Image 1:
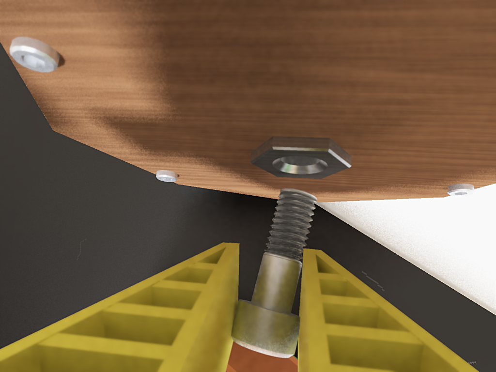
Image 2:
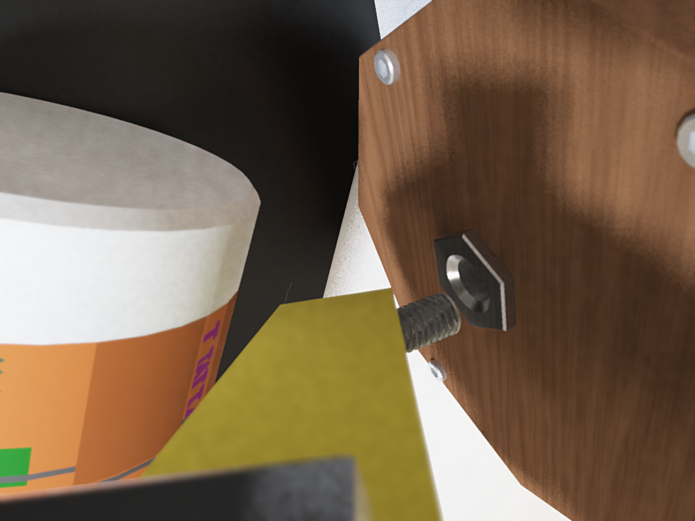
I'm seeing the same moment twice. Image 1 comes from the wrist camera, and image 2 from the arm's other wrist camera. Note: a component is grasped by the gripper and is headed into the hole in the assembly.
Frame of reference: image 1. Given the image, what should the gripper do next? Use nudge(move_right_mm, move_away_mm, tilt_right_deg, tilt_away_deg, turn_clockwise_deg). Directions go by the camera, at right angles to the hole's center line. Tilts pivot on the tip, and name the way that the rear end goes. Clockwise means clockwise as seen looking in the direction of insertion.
nudge(-0.1, 3.7, 11, 0, 0)
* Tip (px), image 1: (298, 194)
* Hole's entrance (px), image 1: (299, 165)
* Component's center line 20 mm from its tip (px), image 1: (274, 292)
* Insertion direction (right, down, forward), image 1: [0.08, -0.96, 0.27]
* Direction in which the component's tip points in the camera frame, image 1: [0.26, -0.93, 0.24]
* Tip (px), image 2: (447, 312)
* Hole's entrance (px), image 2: (466, 284)
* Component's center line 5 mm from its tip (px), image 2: (424, 321)
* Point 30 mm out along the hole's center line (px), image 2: (327, 362)
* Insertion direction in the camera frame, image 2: [0.85, -0.43, 0.30]
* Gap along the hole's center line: 7.5 mm
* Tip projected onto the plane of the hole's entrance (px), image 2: (480, 293)
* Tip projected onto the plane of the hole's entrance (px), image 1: (300, 159)
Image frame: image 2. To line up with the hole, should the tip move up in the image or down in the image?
Up
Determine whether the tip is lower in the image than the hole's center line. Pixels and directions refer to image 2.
Yes
